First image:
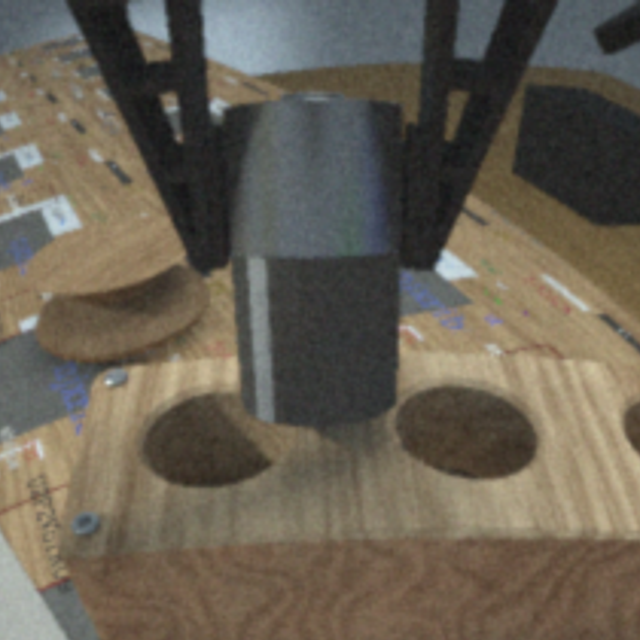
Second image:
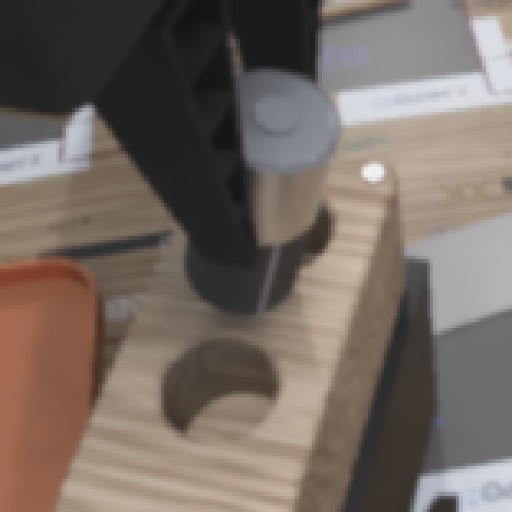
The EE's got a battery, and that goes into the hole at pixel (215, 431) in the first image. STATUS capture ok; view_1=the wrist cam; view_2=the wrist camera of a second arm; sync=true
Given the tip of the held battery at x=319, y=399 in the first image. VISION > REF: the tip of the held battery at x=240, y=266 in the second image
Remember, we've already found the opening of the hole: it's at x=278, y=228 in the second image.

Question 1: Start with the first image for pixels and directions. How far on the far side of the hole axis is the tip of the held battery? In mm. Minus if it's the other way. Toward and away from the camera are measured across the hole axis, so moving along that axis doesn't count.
-2.9
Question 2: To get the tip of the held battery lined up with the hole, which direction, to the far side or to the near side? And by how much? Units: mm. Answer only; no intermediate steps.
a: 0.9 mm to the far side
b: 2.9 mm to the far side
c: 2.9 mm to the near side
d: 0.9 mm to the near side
b
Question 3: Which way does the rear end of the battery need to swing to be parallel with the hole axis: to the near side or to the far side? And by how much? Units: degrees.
Near side, 17.9°
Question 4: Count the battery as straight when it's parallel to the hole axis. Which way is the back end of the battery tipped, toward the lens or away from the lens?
Away from the lens
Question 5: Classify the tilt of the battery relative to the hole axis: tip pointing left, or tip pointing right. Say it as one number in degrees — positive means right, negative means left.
-0.8
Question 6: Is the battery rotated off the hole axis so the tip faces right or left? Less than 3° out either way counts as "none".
none
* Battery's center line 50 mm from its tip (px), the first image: x=312, y=102
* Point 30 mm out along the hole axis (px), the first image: x=194, y=288
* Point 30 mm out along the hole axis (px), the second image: x=259, y=138
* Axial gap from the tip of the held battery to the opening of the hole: 7.6 mm
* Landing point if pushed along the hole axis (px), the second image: x=246, y=287
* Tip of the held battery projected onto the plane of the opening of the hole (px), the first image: x=319, y=432
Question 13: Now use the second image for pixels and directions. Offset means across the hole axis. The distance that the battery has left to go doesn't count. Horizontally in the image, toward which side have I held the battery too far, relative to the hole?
The left.
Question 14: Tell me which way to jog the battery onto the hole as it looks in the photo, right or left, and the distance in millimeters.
Right, 10.5 millimeters
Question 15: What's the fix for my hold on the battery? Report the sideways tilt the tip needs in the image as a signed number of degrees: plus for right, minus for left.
15.7°
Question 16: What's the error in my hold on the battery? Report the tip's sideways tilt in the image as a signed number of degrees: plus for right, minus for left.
-15.7°
